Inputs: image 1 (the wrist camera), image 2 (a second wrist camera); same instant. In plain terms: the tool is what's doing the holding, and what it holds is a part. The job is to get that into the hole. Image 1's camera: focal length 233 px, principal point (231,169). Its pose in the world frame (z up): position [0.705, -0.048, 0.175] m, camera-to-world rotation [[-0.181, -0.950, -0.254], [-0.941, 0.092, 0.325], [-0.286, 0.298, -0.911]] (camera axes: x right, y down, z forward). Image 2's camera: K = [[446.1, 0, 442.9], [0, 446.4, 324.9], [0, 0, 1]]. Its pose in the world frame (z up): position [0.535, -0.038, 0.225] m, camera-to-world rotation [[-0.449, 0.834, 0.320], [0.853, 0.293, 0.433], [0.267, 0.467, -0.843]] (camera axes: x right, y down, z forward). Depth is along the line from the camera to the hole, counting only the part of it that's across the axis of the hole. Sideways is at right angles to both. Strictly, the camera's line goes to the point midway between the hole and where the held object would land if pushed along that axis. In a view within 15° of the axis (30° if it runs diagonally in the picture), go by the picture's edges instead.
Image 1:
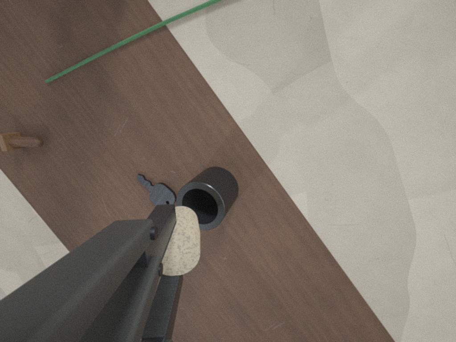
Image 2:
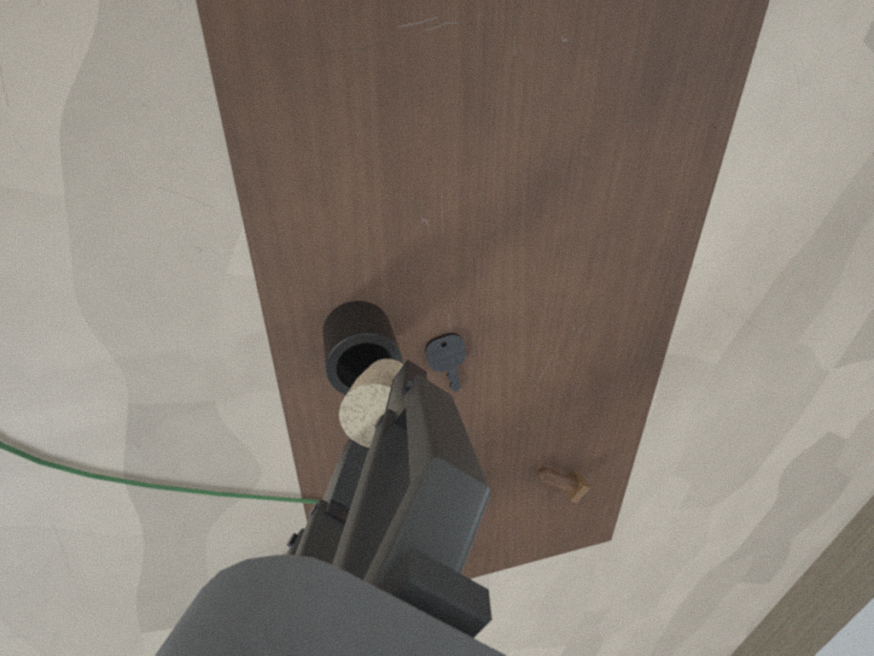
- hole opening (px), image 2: (365,367)
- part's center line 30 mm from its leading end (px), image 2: (377,410)
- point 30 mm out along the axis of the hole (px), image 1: (179,229)

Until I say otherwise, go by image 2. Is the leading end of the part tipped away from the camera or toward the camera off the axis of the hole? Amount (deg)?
away, 15°

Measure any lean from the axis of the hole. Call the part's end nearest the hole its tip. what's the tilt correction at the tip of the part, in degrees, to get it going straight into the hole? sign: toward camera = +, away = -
+15°
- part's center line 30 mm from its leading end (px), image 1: (174,247)
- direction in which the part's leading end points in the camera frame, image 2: [0.04, -0.29, 0.95]
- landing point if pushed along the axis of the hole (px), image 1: (190,212)
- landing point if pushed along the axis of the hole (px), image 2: (384,365)
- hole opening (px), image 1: (199,206)
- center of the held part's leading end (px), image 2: (388,380)

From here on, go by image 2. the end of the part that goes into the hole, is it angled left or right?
right

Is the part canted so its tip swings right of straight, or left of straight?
Right
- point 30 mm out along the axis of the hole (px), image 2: (373,404)
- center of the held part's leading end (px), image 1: (181,220)

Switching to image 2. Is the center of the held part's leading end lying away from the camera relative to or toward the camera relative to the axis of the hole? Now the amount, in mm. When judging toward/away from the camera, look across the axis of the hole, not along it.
away, 2 mm

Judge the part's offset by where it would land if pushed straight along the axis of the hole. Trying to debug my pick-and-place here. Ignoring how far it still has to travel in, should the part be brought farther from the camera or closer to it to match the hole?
Closer
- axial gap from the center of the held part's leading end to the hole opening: 13 mm

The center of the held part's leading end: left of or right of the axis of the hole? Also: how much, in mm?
right, 9 mm

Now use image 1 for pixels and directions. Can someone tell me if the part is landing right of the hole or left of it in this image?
It's landing left of it.
